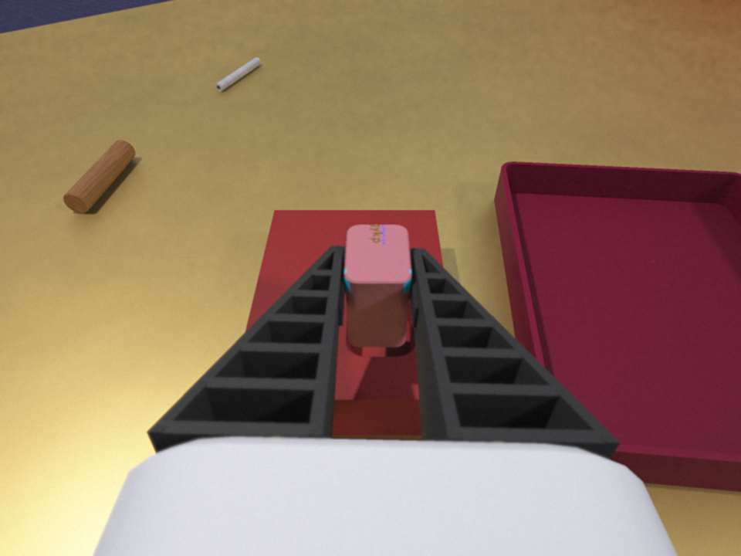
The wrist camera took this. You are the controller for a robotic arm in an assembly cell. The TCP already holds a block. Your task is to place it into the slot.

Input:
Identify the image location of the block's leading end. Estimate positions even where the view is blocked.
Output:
(376, 317)

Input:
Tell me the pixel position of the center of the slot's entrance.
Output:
(380, 322)

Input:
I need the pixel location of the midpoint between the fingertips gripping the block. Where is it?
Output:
(377, 256)

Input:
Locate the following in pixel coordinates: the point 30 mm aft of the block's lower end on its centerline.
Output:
(377, 252)

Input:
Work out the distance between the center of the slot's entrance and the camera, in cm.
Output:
18.0 cm

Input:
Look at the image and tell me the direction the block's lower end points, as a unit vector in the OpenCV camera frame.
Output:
[0.00, 0.70, 0.71]

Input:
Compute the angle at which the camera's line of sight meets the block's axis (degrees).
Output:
39 deg

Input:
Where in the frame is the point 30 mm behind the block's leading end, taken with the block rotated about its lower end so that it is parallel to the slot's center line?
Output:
(377, 252)

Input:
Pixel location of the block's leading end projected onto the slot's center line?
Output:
(381, 293)

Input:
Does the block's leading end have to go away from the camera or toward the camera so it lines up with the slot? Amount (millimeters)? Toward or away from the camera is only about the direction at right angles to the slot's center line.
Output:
Away, 11 mm

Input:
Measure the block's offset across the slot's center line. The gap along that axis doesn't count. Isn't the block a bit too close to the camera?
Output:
Yes
